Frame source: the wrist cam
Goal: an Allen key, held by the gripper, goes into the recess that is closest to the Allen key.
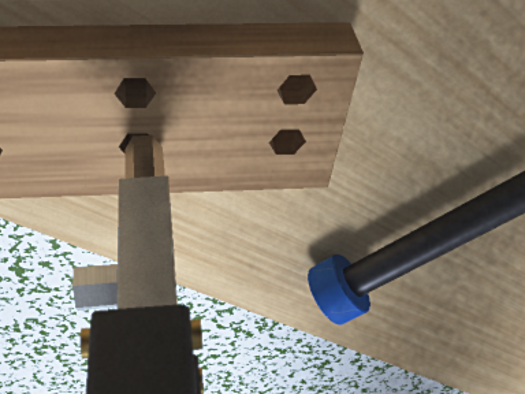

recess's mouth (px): (137, 146)
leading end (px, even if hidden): (143, 147)
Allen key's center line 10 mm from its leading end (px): (145, 173)
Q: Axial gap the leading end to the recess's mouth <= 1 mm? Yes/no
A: yes
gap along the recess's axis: 0 mm
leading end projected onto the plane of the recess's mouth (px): (143, 146)
